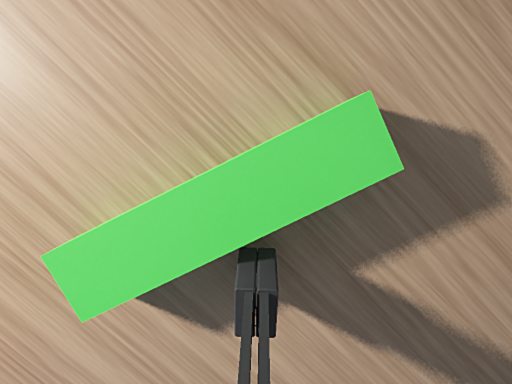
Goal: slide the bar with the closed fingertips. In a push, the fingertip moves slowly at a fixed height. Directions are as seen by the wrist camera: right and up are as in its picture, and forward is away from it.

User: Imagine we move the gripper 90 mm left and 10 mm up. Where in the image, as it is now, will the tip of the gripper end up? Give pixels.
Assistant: (74, 249)

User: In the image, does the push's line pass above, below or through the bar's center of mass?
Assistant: Below it

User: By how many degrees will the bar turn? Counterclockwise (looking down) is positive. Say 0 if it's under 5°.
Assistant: -20
